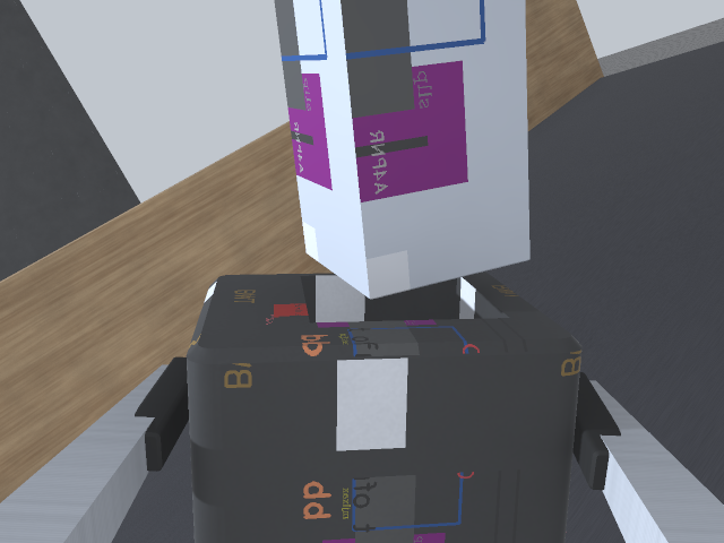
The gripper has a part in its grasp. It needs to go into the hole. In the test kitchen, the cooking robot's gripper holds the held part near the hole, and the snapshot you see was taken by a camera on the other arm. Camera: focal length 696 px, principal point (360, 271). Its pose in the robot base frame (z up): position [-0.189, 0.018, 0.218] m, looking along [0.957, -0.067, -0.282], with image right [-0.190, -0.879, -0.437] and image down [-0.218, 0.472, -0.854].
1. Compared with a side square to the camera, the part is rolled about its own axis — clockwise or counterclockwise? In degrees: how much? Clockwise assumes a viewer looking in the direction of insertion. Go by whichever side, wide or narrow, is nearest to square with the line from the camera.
Counterclockwise, 26.1 deg

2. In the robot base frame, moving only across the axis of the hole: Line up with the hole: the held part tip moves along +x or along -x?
-x

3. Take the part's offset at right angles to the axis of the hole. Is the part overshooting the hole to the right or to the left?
right

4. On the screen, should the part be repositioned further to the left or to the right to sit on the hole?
It should be repositioned further to the left.

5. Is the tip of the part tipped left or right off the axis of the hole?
Right

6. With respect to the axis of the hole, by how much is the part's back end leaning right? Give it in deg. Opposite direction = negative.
-5.9

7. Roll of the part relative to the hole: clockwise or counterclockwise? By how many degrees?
Counterclockwise, 15.9 deg

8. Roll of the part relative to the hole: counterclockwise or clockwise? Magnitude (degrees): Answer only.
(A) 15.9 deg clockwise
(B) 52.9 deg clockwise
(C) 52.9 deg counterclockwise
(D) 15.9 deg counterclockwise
D

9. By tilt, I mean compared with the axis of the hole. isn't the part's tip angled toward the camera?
no

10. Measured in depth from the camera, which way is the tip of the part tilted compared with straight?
Away from the camera

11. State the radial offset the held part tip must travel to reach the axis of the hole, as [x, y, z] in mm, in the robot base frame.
[-7.2, 4.8, 2.5]

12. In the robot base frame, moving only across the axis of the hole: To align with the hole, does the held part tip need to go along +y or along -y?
+y

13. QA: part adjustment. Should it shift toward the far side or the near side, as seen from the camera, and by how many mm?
Near side, 8 mm

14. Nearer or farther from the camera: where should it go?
nearer
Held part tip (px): (411, 257)
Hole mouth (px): (393, 294)
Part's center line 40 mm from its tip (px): (396, 60)
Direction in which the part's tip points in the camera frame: [0.10, 0.94, 0.32]
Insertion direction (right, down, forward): [-0.01, 0.98, 0.22]
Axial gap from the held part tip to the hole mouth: 0.006 m
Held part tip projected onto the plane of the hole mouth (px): (410, 285)
